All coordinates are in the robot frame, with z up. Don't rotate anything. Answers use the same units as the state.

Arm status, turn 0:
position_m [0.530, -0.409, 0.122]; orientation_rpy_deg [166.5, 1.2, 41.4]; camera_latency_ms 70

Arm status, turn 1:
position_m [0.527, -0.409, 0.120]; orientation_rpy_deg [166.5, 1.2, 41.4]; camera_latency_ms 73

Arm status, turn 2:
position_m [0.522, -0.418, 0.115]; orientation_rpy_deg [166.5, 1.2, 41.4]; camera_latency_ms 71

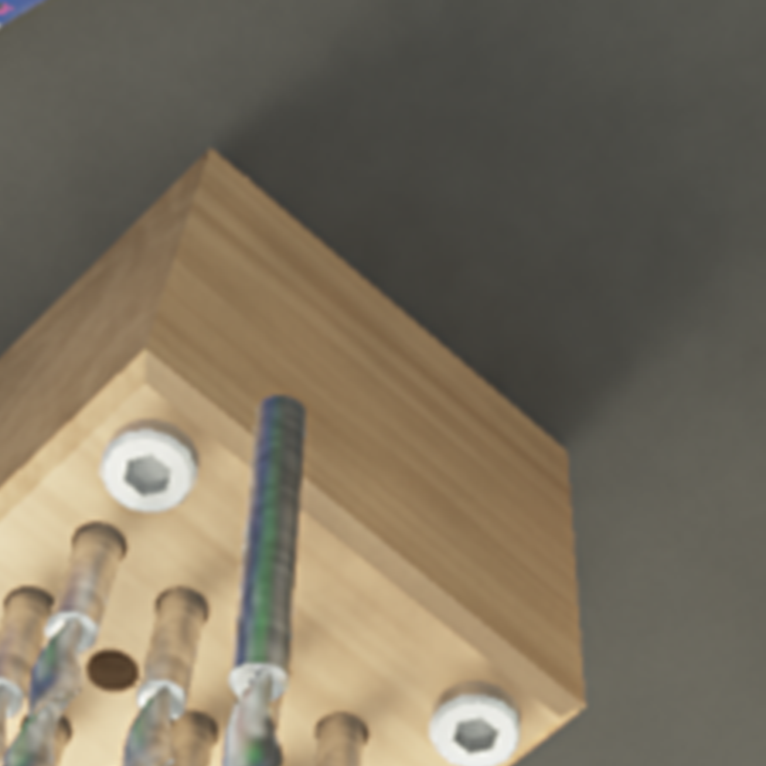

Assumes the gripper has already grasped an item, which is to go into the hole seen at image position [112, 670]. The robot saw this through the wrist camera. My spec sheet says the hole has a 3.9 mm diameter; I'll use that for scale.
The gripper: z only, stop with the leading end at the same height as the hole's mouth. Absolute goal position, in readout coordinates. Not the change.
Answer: [0.522, -0.418, 0.114]
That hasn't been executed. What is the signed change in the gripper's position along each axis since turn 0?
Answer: [-0.008, -0.009, -0.007]
